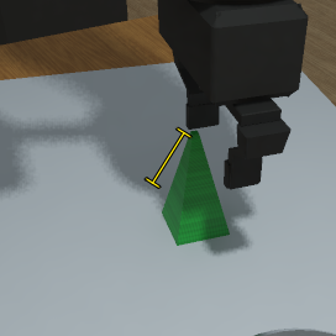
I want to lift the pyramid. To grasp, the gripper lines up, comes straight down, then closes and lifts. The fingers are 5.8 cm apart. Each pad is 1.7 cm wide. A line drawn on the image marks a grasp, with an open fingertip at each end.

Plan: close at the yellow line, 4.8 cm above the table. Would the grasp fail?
Yes.
